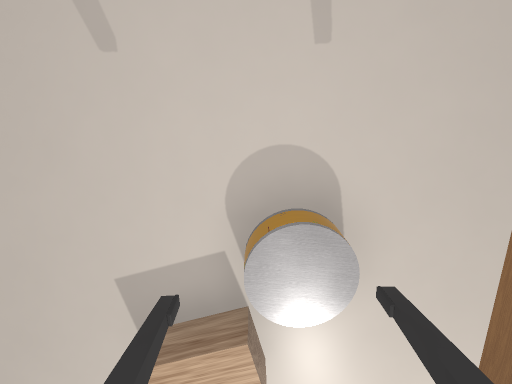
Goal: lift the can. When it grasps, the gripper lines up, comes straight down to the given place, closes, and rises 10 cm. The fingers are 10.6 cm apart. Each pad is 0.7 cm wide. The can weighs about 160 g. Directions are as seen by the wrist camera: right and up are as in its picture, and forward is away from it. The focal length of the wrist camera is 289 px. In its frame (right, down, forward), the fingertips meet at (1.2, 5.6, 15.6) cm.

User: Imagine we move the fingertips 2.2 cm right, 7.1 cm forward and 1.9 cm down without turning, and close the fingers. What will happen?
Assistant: It's held firmly, and lifts cleanly.

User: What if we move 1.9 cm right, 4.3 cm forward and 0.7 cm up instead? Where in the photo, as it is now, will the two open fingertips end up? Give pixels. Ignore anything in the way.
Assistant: (224, 266) and (378, 259)

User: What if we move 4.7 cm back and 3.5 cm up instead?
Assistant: (146, 252) and (427, 240)

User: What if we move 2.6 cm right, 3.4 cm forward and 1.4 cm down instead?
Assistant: (233, 301) and (394, 295)

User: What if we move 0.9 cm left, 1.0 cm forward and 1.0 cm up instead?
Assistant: (168, 276) and (353, 268)

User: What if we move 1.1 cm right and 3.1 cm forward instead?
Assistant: (209, 281) and (372, 274)

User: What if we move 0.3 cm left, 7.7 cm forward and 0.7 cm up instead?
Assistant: (201, 255) and (332, 250)

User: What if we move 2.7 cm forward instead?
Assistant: (190, 283) and (358, 276)

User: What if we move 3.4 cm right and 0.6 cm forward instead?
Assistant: (244, 295) and (432, 287)
